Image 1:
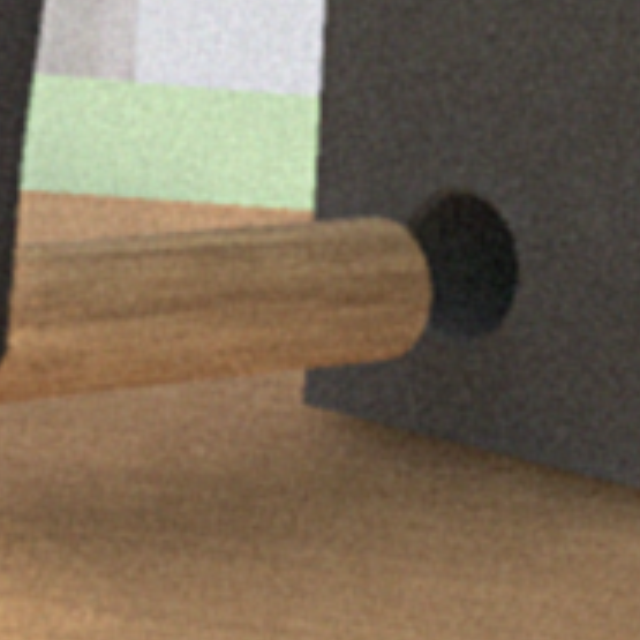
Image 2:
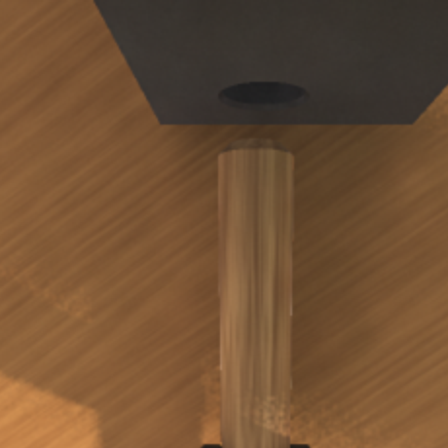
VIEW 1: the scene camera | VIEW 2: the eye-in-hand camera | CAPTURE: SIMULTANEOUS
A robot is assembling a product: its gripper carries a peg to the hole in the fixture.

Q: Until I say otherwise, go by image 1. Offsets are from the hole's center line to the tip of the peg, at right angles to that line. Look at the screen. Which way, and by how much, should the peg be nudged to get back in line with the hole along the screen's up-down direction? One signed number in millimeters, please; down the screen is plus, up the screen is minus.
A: -1 mm

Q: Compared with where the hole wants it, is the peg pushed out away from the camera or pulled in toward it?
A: Pushed out

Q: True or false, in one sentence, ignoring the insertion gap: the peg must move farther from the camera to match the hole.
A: False, it must not move farther from the camera.
